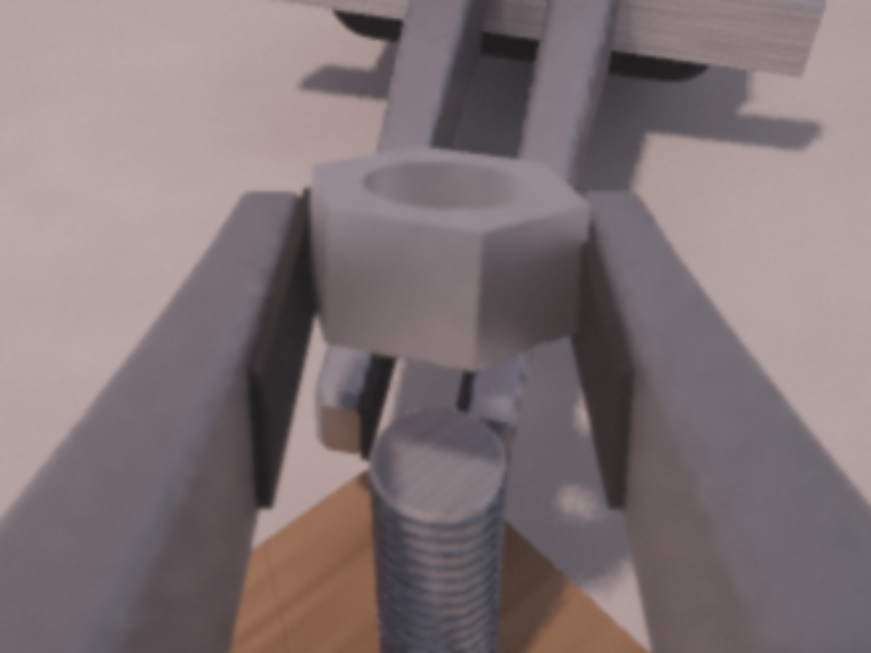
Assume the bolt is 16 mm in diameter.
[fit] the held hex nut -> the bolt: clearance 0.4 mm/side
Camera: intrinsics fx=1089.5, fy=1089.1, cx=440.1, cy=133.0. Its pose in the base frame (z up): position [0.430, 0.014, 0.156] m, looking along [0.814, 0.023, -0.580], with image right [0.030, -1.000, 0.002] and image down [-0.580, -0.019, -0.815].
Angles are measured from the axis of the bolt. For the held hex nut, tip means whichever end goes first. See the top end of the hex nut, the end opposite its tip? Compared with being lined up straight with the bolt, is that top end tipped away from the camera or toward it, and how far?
Away from the camera, 21.5 degrees.
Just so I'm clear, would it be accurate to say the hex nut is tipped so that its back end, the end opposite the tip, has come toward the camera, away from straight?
No
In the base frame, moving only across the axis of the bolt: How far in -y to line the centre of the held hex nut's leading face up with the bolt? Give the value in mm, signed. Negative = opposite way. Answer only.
0.0
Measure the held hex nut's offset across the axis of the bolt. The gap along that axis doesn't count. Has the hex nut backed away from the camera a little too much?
Yes
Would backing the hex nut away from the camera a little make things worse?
Yes
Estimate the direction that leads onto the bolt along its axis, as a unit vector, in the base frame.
[0.00, 0.00, -1.00]
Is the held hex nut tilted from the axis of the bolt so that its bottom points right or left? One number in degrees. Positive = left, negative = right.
3.0
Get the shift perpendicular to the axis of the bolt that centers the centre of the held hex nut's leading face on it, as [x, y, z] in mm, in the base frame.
[-2.9, 0.0, 0.0]
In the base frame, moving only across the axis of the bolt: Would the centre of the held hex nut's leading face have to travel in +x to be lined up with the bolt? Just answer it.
No
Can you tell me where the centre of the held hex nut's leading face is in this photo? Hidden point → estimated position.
(438, 309)
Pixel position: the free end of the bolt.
(437, 458)
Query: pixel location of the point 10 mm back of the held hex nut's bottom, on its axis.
(443, 217)
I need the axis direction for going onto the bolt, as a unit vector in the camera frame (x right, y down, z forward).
[0.00, 0.81, 0.58]
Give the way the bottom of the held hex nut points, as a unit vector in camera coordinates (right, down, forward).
[-0.05, 0.97, 0.24]
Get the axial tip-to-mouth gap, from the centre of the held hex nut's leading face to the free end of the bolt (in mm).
20.4 mm
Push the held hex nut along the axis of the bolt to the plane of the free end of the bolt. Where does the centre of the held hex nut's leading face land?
(438, 436)
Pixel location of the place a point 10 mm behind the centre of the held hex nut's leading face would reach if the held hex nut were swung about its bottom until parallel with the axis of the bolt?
(438, 236)
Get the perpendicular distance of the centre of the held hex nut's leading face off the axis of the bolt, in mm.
2.9 mm
